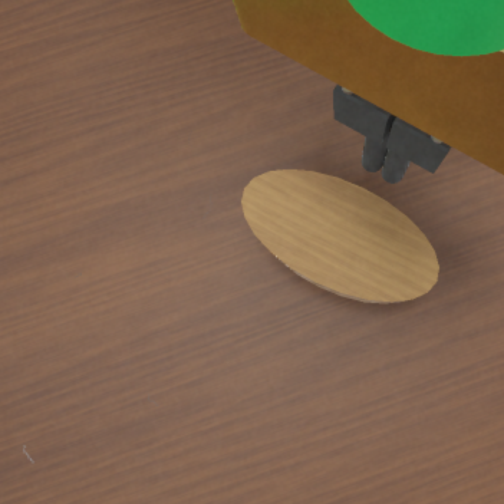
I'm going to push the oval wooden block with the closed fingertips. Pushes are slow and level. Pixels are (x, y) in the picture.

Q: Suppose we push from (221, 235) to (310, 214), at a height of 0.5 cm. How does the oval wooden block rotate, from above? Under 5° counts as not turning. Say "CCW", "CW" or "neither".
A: CW

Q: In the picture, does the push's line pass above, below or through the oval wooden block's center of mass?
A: Above it

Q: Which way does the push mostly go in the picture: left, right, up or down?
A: right
